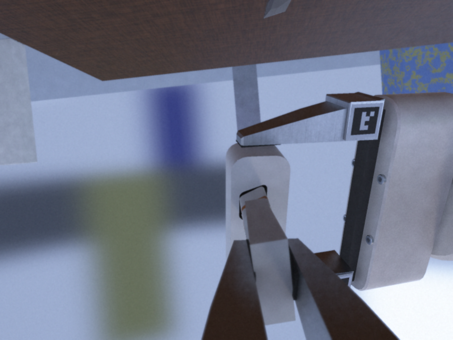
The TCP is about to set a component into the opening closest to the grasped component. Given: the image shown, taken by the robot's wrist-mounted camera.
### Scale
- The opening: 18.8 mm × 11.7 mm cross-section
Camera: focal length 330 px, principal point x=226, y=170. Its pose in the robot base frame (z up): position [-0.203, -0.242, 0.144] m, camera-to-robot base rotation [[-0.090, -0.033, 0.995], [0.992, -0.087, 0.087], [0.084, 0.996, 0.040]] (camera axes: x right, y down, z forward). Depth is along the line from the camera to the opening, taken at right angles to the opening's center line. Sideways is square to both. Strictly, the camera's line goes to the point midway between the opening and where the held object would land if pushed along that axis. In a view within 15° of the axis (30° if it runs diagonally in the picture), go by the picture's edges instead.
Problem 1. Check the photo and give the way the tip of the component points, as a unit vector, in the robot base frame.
[0.94, 0.06, -0.35]

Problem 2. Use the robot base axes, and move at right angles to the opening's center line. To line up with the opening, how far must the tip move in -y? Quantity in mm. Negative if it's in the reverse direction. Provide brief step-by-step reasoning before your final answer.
Move right ≈ 0.0 mm, along [-0.11, 0.95, -0.29]
Move away from the camera ≈ -0.2 mm, along [0.33, 0.31, 0.89]
y: 0.0 × 0.95 + -0.2 × 0.31 = -0.1 mm
So: 0.1

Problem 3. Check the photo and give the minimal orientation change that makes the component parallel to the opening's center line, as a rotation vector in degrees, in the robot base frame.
[-1, 0, -3]

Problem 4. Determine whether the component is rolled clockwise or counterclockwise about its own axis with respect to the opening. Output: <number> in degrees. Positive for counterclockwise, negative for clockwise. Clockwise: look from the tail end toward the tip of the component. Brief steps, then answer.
Across its tip, its midline runs from x=241, y=208 to x=265, y=204
Matched to the opening, that would run from x=241, y=206 to x=265, y=206
So it's rolled about 9° counterclockwise
So: 9

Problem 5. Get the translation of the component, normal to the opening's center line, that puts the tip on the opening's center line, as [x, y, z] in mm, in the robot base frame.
[-0.1, -0.1, -0.1]

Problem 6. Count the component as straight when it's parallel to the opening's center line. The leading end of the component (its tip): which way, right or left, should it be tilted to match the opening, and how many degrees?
Left, 3°

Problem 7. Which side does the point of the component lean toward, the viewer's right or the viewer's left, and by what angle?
The viewer's right, 3°
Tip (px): x=253, y=206
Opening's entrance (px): x=252, y=205
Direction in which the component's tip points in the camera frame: [-0.05, -0.38, 0.92]
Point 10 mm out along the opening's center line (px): x=257, y=217
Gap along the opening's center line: 0.5 mm
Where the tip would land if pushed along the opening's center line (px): x=253, y=205
